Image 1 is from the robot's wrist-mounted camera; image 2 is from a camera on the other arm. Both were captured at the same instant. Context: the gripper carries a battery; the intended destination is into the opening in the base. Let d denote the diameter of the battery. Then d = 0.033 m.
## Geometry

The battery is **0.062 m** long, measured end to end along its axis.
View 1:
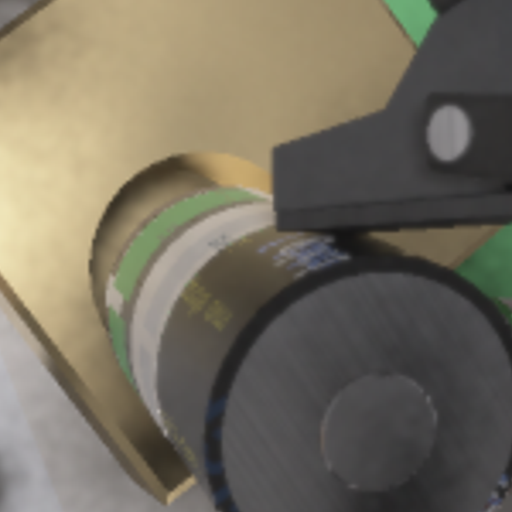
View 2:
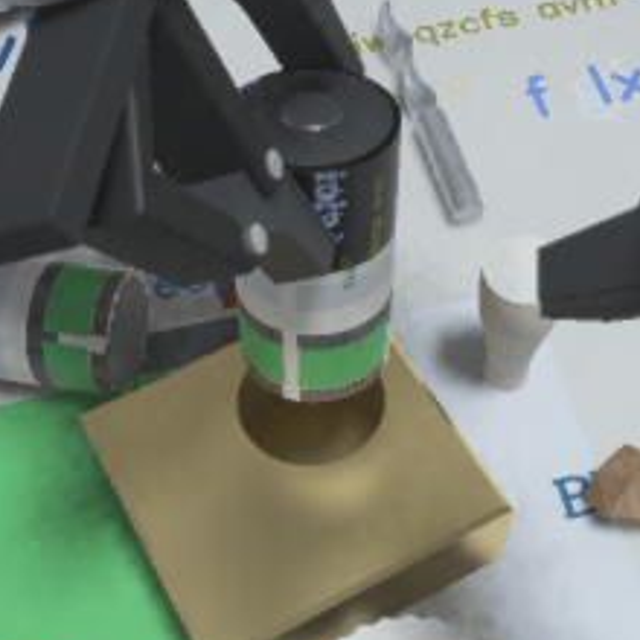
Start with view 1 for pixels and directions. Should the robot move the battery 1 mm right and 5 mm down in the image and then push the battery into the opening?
Not yet. That move goes the wrong way. Tilt the battery's back end 11 degrees up in the image, pivoting on its tip. Move the battery 1 mm right and 5 mm up in the image. Then push it straight in.
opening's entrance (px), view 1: (205, 269)
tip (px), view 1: (223, 305)
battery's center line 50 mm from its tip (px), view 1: (338, 399)
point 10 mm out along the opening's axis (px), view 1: (222, 267)
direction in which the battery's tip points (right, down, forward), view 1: [-0.08, -0.19, 0.98]
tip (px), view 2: (315, 348)
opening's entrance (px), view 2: (310, 399)
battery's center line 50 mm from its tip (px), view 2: (312, 165)
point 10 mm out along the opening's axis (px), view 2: (308, 377)
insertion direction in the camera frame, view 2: [0.04, 0.48, 0.88]
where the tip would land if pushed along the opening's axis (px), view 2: (318, 381)
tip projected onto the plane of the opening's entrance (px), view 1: (199, 304)
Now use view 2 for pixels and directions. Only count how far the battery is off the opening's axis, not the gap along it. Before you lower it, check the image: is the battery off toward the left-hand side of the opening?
No
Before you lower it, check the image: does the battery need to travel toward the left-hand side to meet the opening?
Yes
